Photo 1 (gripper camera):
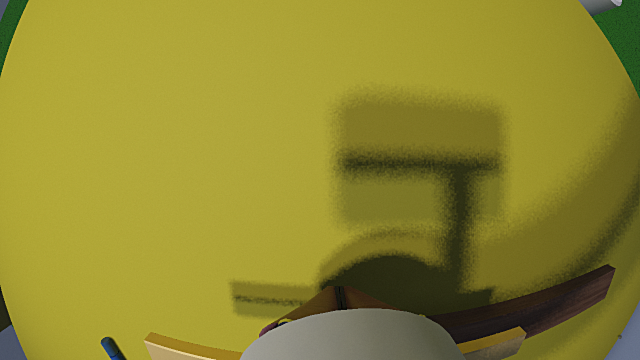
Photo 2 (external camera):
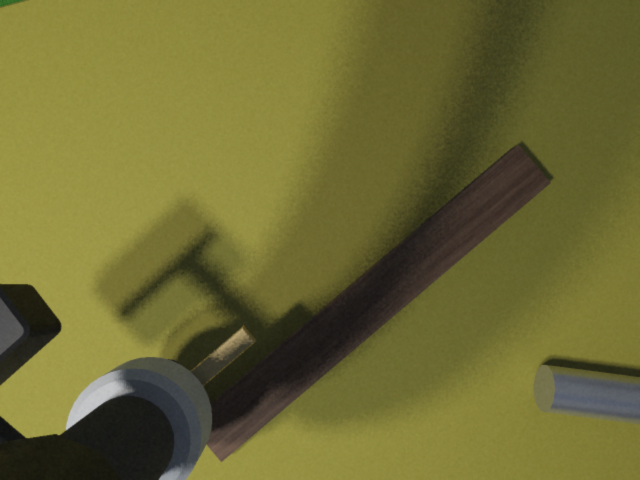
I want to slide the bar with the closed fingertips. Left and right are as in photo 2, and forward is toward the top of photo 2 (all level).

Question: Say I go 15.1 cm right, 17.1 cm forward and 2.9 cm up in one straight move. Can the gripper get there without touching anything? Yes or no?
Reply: Yes
